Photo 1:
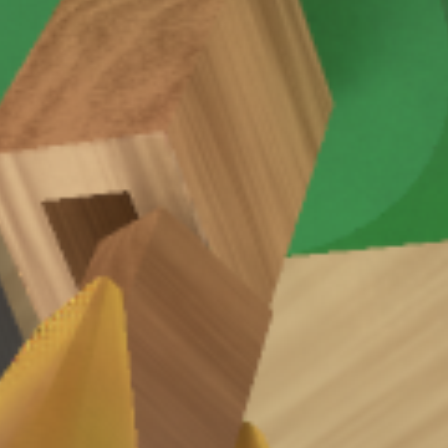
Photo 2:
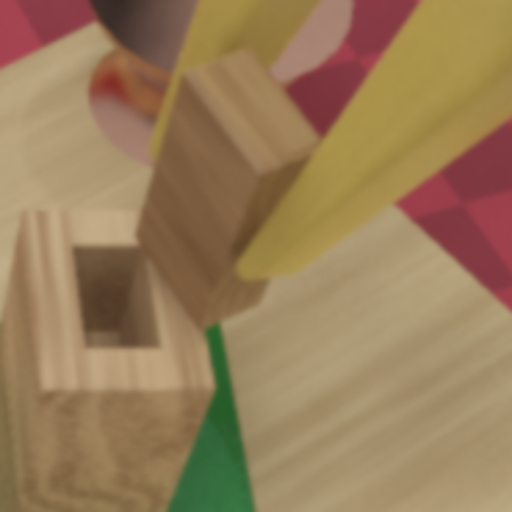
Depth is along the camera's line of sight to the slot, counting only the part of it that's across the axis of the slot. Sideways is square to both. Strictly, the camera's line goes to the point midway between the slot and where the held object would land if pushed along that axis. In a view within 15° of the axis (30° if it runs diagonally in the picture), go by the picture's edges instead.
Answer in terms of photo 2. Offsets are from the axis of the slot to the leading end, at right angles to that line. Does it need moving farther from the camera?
No.
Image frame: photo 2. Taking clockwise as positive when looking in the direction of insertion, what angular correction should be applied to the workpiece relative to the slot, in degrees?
24°
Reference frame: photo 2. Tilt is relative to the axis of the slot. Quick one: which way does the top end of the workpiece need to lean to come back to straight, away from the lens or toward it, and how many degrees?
Away from the lens, 4°
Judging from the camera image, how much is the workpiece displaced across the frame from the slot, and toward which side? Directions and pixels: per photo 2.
10 mm toward the right
